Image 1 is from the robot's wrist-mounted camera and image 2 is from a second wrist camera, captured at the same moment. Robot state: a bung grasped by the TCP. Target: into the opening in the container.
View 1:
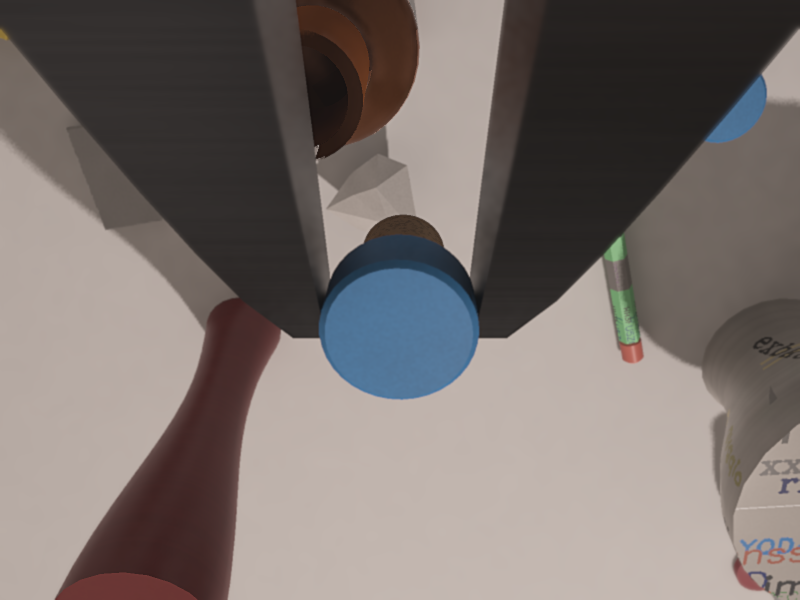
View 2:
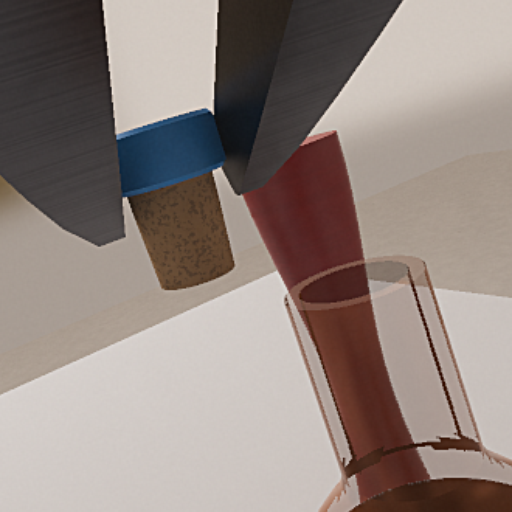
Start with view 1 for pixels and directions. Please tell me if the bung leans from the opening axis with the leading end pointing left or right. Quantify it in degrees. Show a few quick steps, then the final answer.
Leading end at (403, 253)
30 mm back along its center line: (399, 328)
If it were straight, that would be at (404, 331)
The difference has a component of 5.5 px left
At about 6.31 px/mm, that's 5.5 / 6.31 = 0.9 mm
Its rear end leans asin(0.9 / 30) = 2° that way, so its leading end points right
Final answer: 2° right
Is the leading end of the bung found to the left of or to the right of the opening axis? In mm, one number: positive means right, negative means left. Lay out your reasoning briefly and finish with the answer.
Leading end at (403, 253), opening at (296, 98)
Gap along the axis ≈ 4.2 mm
Pushed straight in, it lands at (403, 244)
Its miss has a component of 129.7 px right
Scale that way ≈ 5.32 px/mm
Offset = 129.7 / 5.32 = 24.4 mm
Final answer: +24.4
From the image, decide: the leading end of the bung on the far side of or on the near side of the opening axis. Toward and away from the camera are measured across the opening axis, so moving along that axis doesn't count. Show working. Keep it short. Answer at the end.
View 1: leading end at (403, 253), opening at (296, 98)
View 2: leading end at (198, 275), opening at (352, 281)
Let g be the gap along the axis, d the offset away from view 1's camera, and s the offset to the right in view 1
s ≈ 24.4 mm
In view 1 it looks 15.6 mm out along the axis: 0.26 g + 0.91 d - 0.32 s = 15.6
In view 2 it looks 9.2 mm out along the axis: 0.96 g + 0.27 d - 0.06 s = 9.2
Solving: g = 4.2 mm, d = 24.5 mm
Final answer: far side
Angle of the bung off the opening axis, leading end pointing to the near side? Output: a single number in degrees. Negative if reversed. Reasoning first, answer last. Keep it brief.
Leading end at (403, 253)
30 mm back along its center line: (399, 328)
If it were straight, that would be at (404, 331)
The difference has a component of 1.6 px to the near side
At about 5.54 px/mm, that's 1.6 / 5.54 = 0.3 mm
Its rear end leans asin(0.3 / 30) = 1° that way, so its leading end points to the far side
Final answer: -1
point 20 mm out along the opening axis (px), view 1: (281, 128)
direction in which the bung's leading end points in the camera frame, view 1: [0.03, -0.45, 0.89]
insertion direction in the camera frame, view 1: [0.00, -0.46, 0.89]
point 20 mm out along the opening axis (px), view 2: (315, 169)
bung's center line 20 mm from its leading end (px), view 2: (169, 183)
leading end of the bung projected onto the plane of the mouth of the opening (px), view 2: (204, 295)
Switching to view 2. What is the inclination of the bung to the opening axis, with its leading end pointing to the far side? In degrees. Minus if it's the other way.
0
